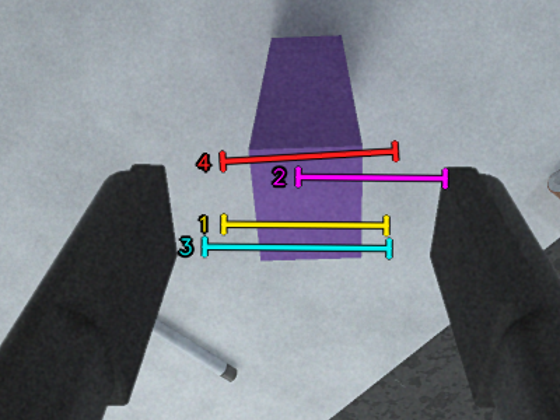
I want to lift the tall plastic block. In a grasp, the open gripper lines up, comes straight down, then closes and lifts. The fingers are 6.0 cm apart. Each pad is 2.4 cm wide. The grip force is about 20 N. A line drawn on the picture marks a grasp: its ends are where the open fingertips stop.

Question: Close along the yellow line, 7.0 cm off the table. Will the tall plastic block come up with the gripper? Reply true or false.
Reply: true
